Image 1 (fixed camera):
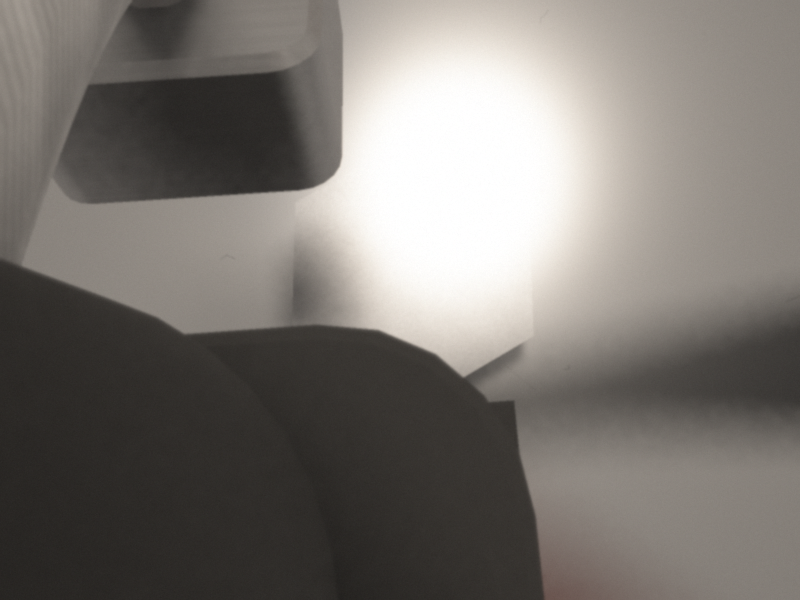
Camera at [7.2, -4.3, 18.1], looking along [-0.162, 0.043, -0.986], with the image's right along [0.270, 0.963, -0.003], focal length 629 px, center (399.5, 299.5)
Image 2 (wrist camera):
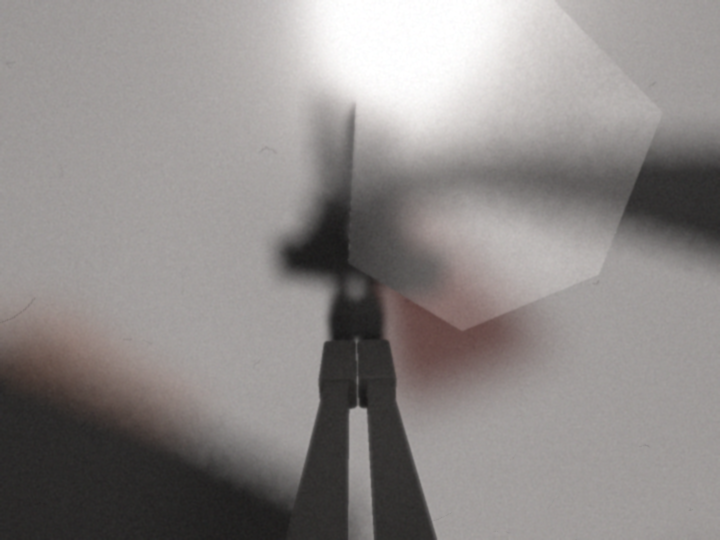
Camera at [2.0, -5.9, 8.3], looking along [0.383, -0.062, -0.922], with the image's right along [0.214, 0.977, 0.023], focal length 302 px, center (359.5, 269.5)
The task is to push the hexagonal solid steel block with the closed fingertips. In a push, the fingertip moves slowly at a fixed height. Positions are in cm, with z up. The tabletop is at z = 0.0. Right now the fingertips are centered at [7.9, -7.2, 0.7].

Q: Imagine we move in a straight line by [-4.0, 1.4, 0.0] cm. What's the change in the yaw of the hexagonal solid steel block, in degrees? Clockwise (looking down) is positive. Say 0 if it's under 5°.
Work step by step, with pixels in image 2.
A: The push goes from [356, 354] to [377, 221].
In image 2, it goes mostly up.
The center of mass is at [481, 190].
The push's line passes left of the center of mass.
Pushing up, left of the center of mass, turns it clockwise.
Answer: 20
